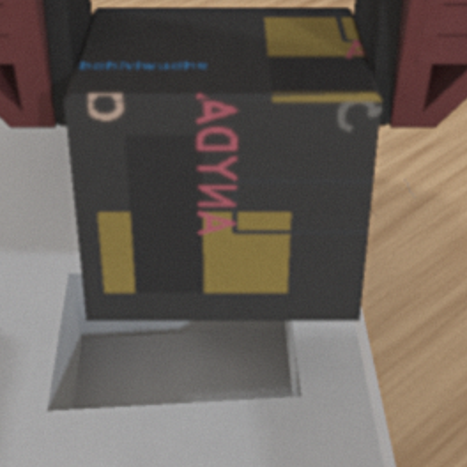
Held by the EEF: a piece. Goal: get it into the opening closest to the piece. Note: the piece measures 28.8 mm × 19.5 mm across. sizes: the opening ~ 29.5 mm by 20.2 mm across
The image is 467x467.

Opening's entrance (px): x=175, y=330
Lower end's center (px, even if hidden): x=222, y=260
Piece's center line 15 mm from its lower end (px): x=222, y=153
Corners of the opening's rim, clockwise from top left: x=68, y=273, x=284, y=261, x=301, y=396, x=47, y=411
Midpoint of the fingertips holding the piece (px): x=222, y=93
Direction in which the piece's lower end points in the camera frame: [0.00, 0.89, 0.45]
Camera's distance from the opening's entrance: 11.2 cm
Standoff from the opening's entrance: 13.8 mm
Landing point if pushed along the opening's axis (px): x=227, y=336

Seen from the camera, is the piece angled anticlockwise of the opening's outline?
No

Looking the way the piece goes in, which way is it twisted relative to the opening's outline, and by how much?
Clockwise, 1.9°

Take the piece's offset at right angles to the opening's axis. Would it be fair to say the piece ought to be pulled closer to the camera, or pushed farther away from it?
pushed

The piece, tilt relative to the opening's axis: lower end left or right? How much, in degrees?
2.9 degrees left

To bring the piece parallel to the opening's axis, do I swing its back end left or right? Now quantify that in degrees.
2.9 degrees left

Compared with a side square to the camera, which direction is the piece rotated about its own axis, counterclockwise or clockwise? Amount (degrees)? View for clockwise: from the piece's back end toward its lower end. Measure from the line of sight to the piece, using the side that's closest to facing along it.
0.0 degrees

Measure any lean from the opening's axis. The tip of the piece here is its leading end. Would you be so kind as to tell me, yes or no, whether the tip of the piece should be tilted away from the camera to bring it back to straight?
Yes
